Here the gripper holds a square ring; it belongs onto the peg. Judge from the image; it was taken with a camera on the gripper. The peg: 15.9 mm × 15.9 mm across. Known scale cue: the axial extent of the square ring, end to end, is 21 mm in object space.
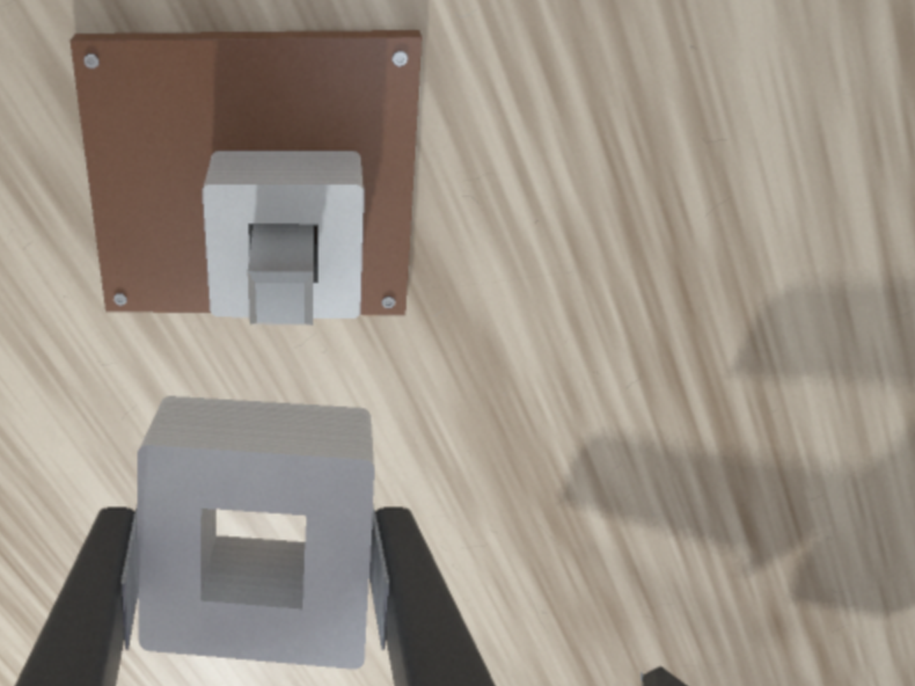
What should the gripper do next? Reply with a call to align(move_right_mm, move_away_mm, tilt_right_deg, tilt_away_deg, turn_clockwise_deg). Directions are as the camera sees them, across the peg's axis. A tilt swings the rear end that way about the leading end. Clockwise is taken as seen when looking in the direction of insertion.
align(0.7, -12.1, 3, 16, -2)
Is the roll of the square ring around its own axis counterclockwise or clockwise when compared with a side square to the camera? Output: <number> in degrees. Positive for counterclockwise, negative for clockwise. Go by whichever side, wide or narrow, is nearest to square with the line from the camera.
7
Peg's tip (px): [280, 303]
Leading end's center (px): [262, 497]
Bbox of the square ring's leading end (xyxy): [160, 394, 371, 596]
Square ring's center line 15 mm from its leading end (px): [255, 540]
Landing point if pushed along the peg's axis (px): [274, 343]
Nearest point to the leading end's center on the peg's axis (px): [269, 452]
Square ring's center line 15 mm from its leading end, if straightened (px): [258, 558]
